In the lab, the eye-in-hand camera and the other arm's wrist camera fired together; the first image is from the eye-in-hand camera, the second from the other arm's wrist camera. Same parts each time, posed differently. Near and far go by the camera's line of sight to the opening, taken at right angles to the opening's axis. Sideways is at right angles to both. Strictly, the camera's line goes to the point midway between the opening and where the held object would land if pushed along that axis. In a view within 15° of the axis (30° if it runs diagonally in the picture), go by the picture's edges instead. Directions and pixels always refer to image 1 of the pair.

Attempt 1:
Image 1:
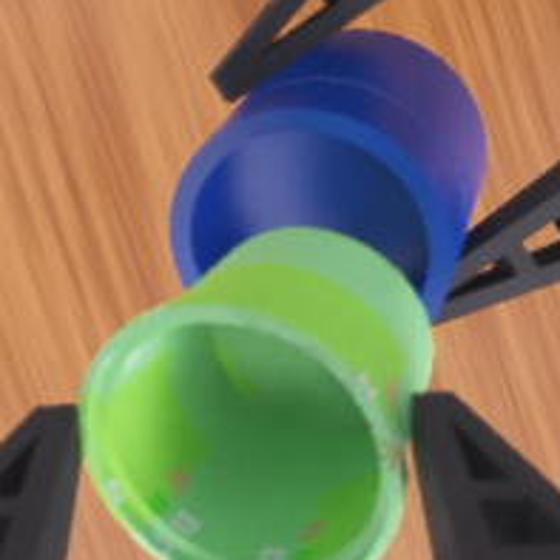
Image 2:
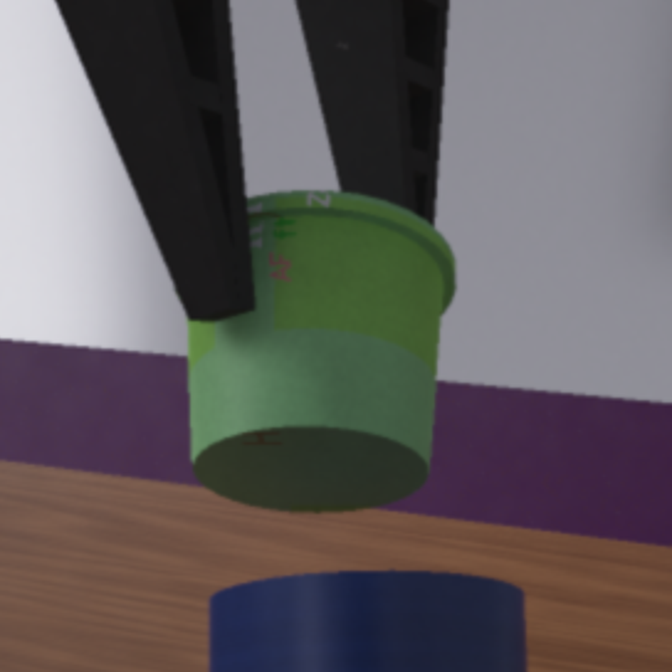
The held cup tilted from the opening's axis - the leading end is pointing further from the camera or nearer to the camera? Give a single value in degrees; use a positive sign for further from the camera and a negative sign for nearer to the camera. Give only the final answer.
-4
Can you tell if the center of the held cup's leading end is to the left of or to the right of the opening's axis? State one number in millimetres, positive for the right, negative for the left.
5.7
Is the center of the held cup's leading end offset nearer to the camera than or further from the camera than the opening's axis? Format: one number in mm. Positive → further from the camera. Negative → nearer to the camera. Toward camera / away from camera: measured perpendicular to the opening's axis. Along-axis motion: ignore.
1.8
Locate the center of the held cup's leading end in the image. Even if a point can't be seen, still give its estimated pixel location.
(316, 336)
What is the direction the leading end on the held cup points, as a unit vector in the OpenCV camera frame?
[0.36, -0.42, 0.83]

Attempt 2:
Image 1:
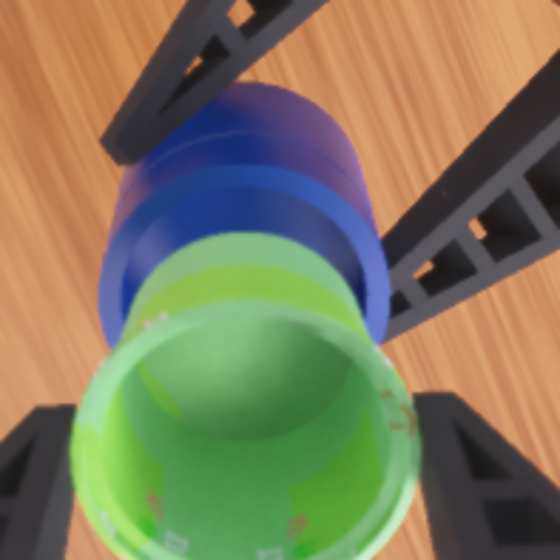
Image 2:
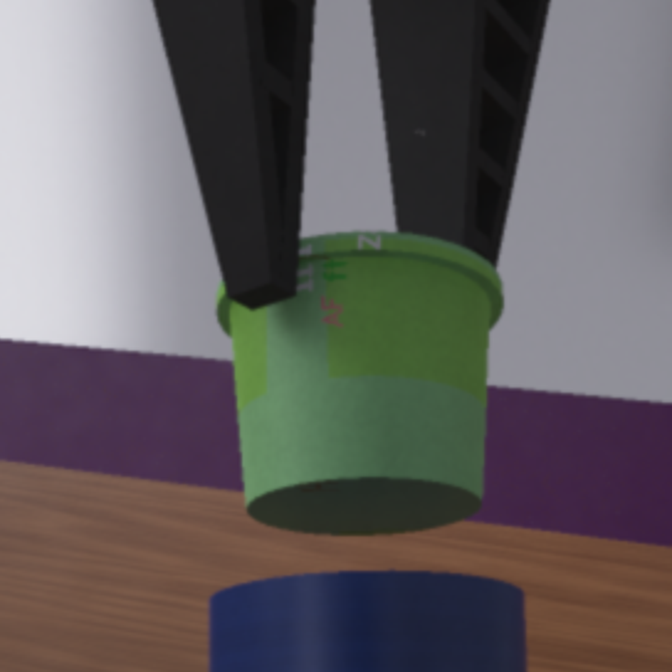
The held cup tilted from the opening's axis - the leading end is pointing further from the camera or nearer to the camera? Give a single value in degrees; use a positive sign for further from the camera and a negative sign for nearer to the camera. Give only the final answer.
0
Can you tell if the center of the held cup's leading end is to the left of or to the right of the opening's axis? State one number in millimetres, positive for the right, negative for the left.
0.0
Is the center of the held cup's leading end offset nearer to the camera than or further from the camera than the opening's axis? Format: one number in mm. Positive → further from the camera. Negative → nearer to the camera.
0.0
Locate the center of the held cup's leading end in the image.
(244, 341)
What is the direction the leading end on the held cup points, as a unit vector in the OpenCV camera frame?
[-0.01, -0.39, 0.92]

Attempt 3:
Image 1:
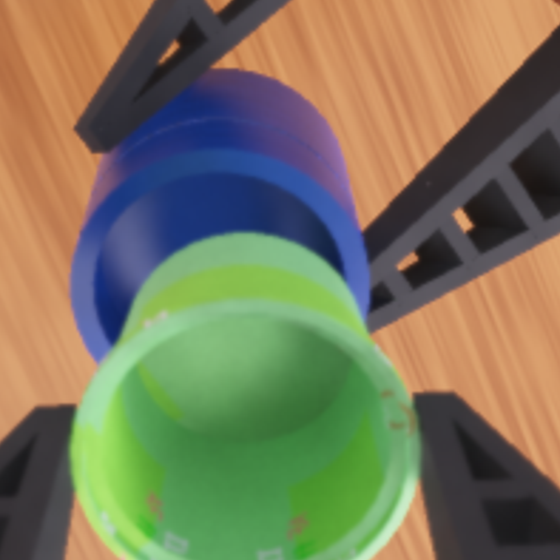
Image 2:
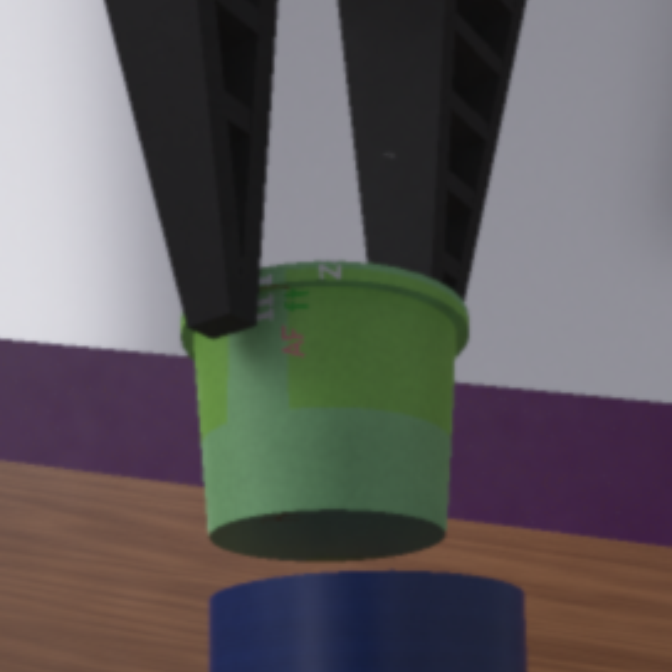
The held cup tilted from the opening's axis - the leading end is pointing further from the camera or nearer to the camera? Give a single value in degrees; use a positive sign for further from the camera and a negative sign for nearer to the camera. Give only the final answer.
0
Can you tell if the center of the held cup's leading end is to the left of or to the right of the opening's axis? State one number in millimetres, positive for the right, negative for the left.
2.8
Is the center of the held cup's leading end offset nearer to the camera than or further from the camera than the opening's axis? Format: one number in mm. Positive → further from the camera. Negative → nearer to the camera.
3.0
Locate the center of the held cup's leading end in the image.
(244, 343)
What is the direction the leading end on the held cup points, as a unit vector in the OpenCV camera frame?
[-0.01, -0.38, 0.93]

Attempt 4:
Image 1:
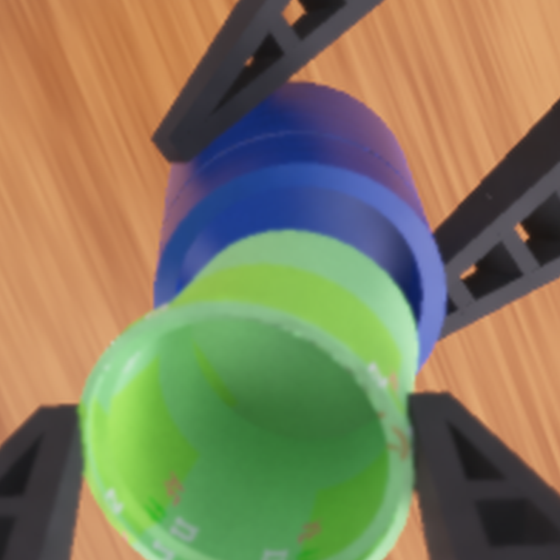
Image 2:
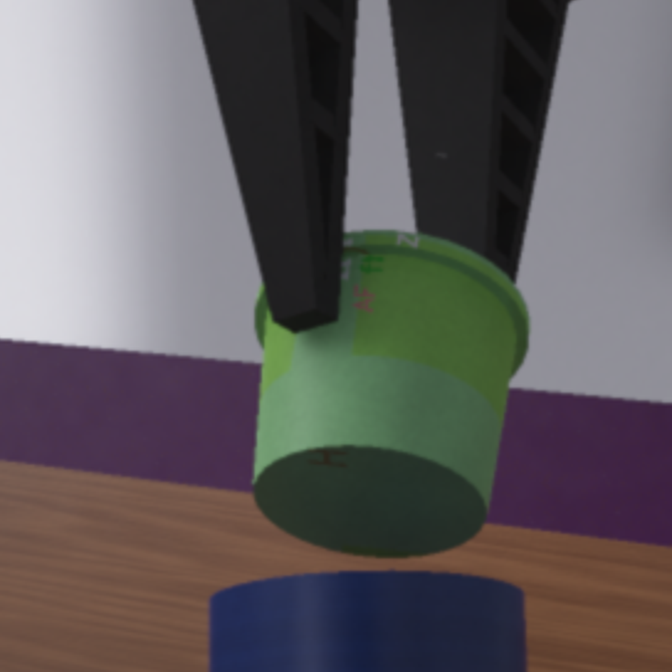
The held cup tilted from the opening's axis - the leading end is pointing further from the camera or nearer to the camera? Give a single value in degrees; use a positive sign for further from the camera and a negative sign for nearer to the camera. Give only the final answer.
0
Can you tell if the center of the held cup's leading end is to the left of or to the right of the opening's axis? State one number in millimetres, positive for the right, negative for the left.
-0.4
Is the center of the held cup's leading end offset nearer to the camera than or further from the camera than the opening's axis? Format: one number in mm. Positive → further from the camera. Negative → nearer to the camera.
-0.4
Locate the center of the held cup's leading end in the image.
(299, 340)
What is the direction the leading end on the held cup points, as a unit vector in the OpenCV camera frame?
[0.26, -0.40, 0.88]

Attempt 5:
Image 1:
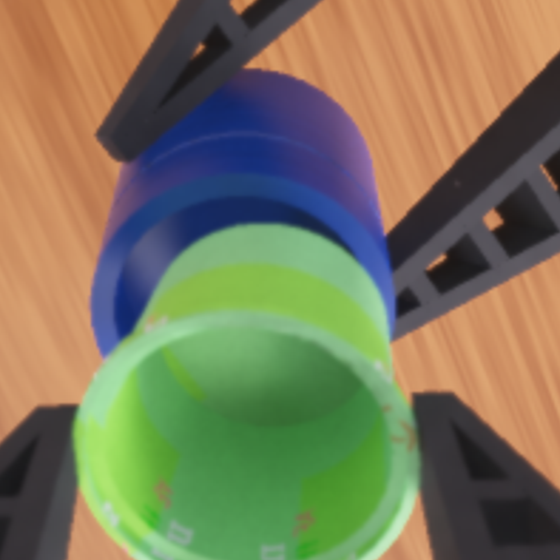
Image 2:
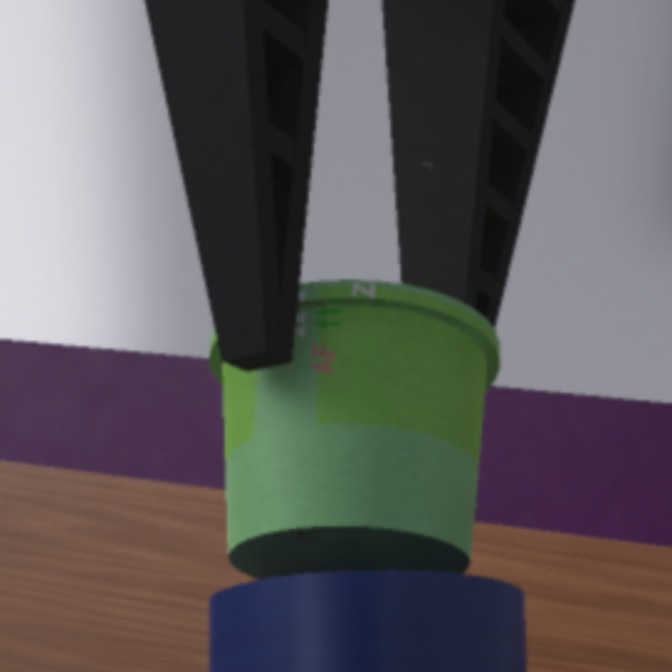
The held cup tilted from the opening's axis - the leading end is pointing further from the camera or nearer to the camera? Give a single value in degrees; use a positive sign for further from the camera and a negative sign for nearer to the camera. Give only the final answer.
-1
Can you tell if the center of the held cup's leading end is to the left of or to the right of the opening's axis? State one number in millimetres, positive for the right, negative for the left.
2.9
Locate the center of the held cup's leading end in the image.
(268, 330)
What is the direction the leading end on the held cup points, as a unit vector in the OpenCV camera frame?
[0.10, -0.45, 0.89]

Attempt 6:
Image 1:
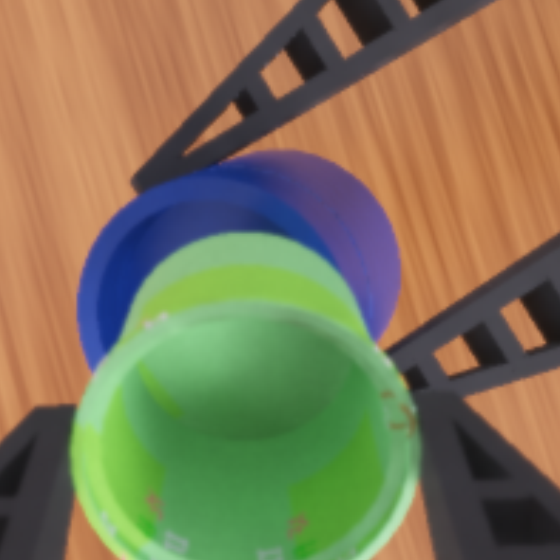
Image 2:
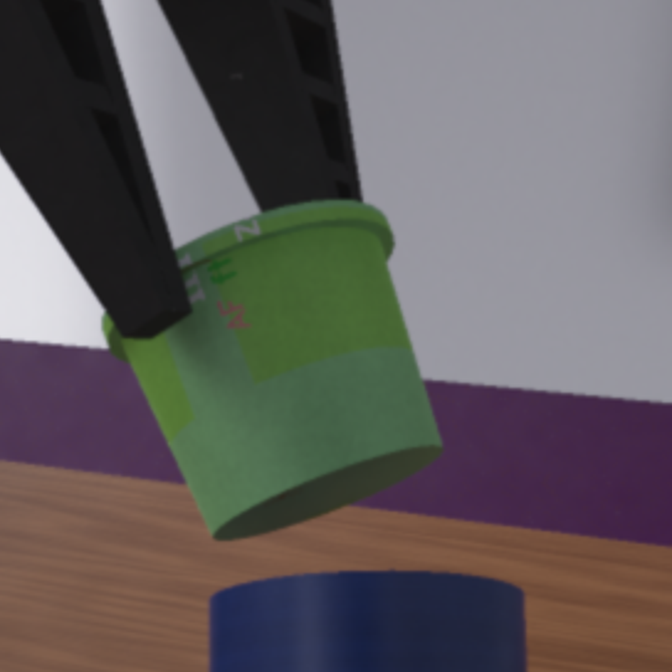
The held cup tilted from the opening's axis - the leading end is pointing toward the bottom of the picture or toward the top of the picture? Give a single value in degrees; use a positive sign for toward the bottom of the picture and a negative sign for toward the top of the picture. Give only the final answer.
-13
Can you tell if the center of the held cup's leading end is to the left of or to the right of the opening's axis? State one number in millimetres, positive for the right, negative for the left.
7.3
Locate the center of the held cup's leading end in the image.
(244, 341)
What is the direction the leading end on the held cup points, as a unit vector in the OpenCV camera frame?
[-0.01, -0.39, 0.92]
